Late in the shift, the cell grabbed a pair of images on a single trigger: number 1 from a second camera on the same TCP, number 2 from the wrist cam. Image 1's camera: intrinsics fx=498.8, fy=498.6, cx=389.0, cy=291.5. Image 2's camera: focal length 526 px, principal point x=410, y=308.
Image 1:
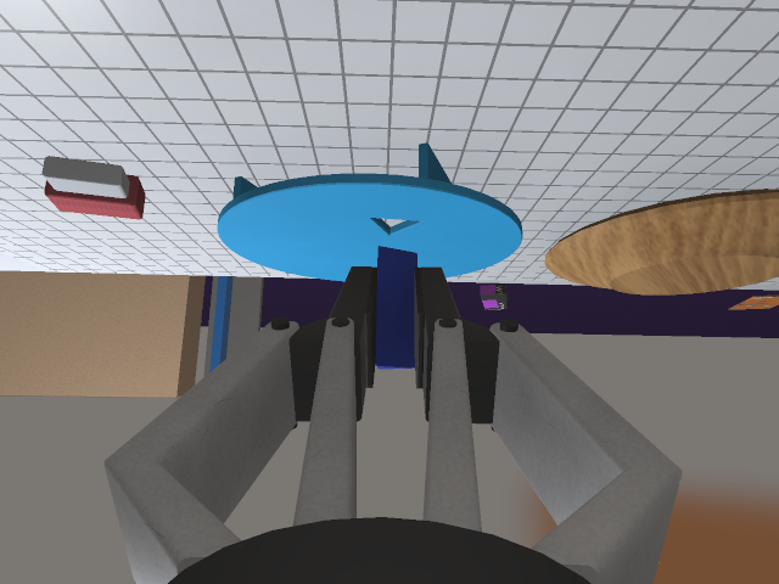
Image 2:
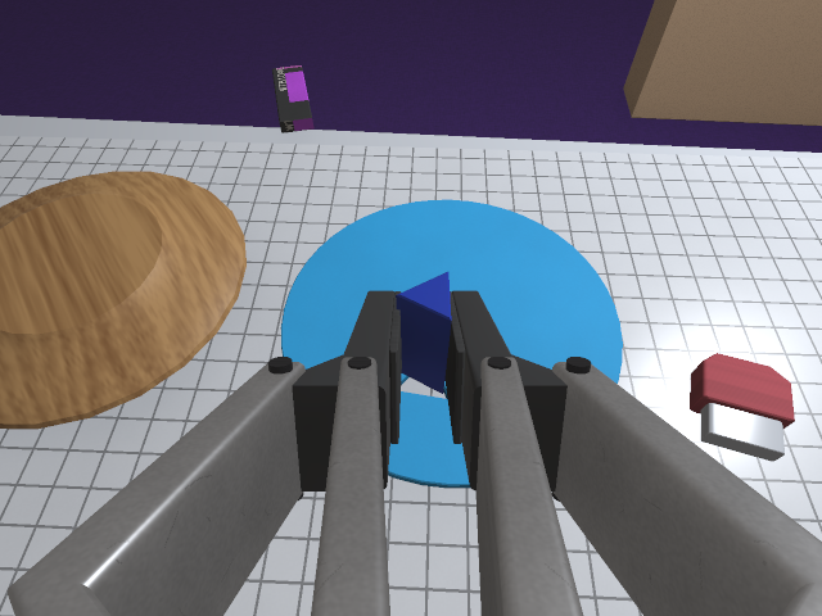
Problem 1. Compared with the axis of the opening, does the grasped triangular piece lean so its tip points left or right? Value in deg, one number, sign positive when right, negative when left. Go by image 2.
0
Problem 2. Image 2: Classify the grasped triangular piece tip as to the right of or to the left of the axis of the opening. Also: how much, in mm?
right, 1 mm
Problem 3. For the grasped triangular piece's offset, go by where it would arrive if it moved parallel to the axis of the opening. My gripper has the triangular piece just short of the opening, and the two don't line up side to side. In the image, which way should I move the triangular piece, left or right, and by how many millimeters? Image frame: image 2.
Left, 1 mm
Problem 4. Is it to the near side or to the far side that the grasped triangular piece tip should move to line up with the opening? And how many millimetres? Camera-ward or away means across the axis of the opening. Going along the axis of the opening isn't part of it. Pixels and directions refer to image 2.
far side, 3 mm
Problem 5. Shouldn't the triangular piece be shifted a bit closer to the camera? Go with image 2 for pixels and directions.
No
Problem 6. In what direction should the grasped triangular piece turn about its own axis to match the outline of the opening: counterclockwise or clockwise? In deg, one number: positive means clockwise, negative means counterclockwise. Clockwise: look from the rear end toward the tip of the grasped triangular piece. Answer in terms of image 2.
-20
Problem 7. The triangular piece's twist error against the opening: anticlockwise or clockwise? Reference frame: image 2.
The twist error is clockwise.
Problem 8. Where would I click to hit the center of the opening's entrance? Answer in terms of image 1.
x=395, y=225
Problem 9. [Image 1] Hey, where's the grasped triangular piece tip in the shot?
x=391, y=252
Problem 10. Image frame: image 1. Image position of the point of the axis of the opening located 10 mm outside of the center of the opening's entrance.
x=394, y=251
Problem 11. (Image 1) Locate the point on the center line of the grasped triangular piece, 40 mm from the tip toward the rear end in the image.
x=390, y=366
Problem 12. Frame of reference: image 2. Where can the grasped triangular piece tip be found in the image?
x=427, y=372
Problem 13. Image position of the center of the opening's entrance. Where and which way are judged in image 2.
x=423, y=379
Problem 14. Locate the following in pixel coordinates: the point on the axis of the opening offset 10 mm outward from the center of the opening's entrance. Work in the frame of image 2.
x=424, y=364
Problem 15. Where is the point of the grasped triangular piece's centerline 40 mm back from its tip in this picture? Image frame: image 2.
x=431, y=295
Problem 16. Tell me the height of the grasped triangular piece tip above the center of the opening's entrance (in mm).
11 mm
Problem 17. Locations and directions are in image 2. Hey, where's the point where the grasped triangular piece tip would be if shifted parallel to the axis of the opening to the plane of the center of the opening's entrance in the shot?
x=426, y=388
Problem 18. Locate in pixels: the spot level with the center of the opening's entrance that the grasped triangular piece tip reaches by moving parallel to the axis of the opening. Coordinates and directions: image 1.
x=392, y=221
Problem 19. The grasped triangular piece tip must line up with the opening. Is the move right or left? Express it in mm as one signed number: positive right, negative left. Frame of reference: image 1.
1
